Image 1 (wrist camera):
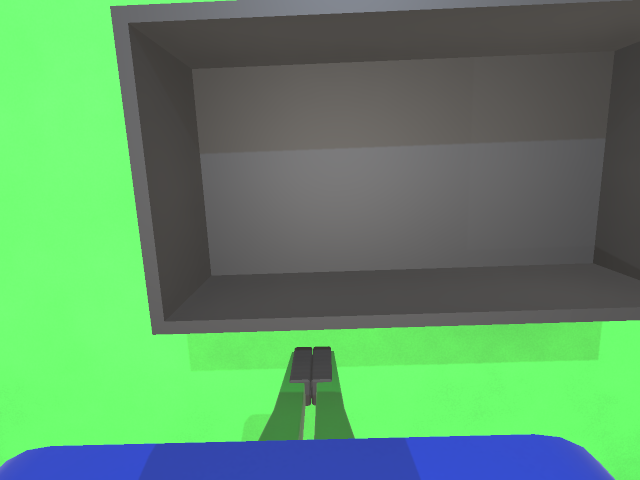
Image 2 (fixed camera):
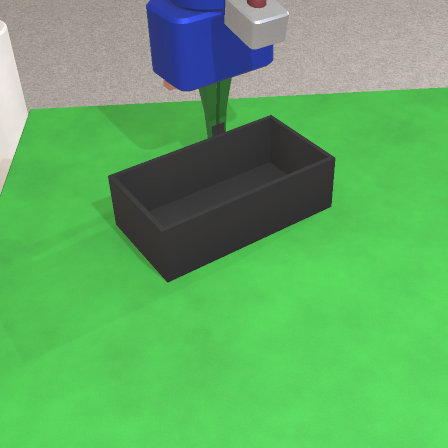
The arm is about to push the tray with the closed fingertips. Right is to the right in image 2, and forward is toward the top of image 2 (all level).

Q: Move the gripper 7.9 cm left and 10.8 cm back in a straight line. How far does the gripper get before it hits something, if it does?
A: About 5.1 cm
